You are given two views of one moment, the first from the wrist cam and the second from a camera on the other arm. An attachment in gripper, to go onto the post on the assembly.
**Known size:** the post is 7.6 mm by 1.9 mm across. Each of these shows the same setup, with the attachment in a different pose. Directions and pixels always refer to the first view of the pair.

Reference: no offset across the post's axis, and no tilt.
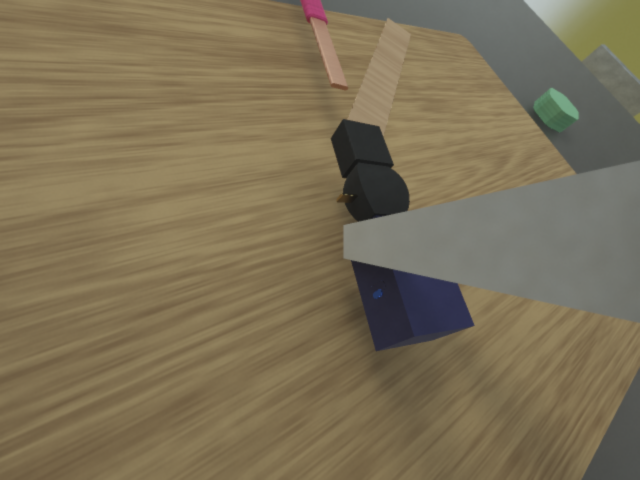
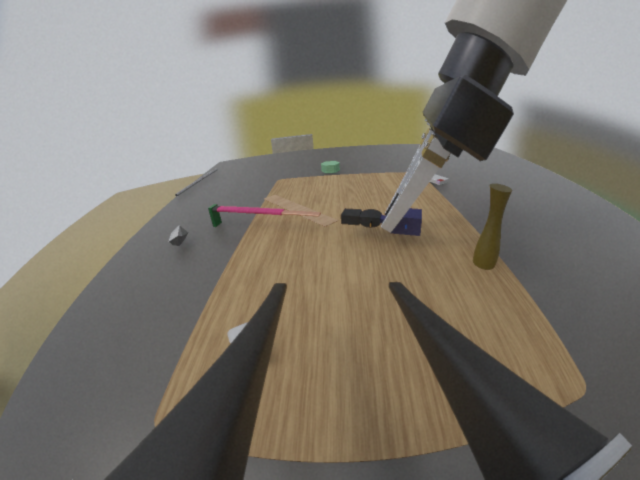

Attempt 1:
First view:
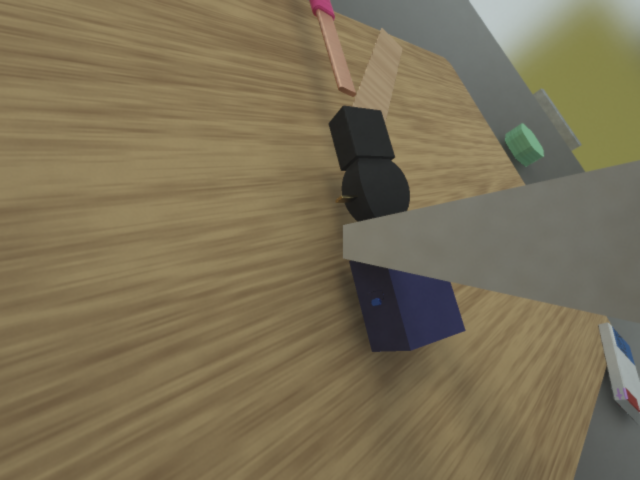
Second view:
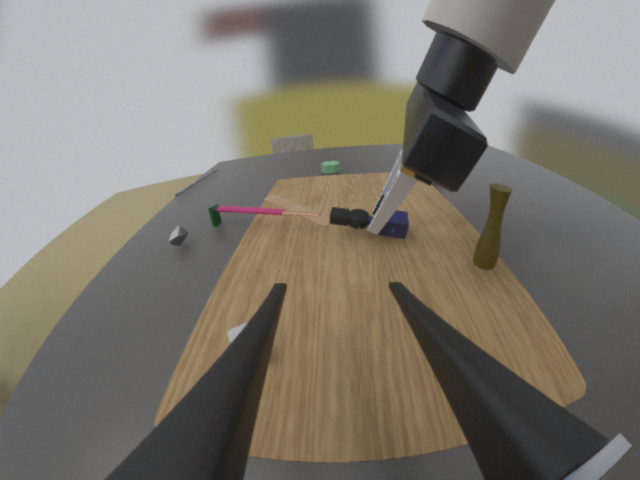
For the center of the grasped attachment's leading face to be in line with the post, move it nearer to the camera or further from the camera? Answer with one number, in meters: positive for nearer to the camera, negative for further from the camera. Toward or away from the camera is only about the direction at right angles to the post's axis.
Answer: 0.0000
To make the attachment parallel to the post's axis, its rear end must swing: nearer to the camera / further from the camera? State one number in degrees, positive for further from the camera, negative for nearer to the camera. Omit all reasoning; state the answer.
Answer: -11
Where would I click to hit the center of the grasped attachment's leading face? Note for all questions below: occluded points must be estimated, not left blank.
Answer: [354, 116]
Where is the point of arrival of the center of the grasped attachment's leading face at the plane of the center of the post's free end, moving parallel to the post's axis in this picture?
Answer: [347, 91]
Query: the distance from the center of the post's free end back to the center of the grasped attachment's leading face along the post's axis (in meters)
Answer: 0.0110

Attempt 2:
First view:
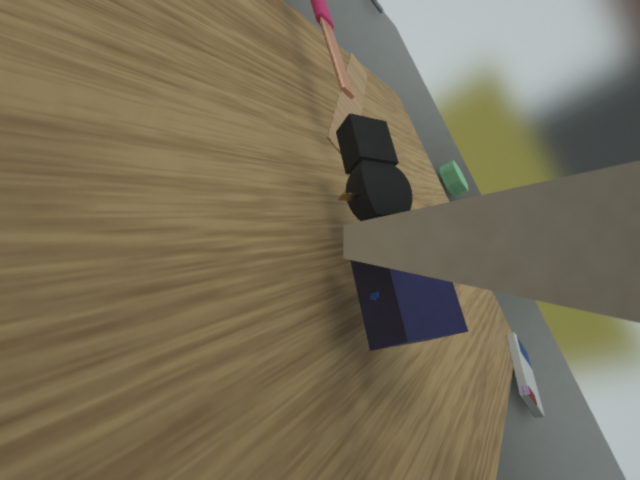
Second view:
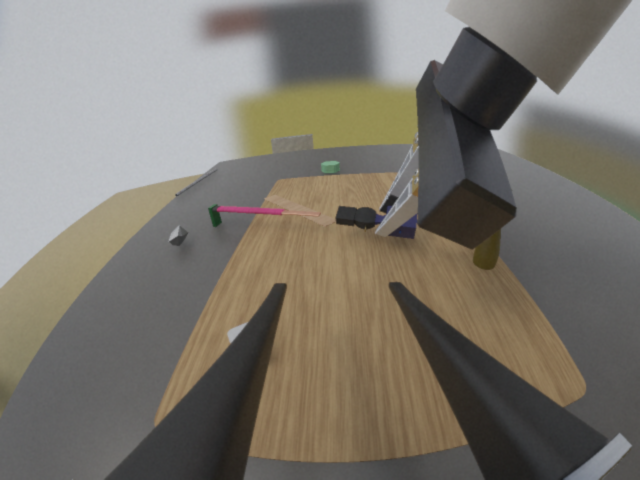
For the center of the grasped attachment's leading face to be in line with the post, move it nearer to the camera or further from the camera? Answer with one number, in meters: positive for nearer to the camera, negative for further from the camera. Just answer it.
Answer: -0.0021
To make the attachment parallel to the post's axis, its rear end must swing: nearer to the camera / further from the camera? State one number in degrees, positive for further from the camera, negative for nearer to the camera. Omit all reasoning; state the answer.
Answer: -2
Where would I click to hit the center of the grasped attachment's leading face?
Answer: [360, 126]
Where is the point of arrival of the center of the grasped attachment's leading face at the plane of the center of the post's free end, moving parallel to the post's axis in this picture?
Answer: [348, 88]
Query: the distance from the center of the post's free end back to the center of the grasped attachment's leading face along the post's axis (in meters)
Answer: 0.0183

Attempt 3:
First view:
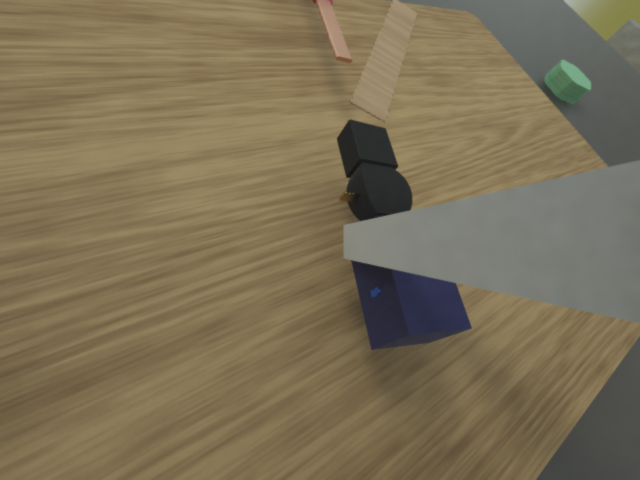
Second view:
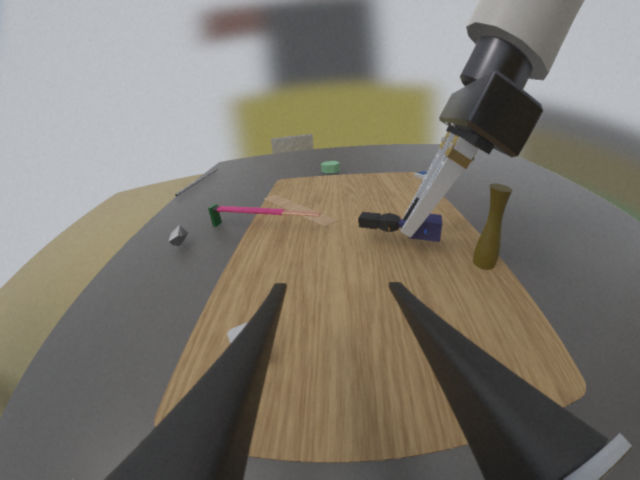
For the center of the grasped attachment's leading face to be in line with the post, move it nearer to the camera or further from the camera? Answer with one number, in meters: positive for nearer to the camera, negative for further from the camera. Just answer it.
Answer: -0.0029
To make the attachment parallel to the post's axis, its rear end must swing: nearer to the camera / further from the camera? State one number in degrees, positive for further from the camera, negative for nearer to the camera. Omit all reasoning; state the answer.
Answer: +2
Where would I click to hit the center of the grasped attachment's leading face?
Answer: [361, 133]
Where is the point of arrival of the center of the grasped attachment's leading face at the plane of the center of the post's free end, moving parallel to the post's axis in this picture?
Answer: [334, 57]
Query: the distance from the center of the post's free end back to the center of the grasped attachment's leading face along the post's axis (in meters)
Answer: 0.0407
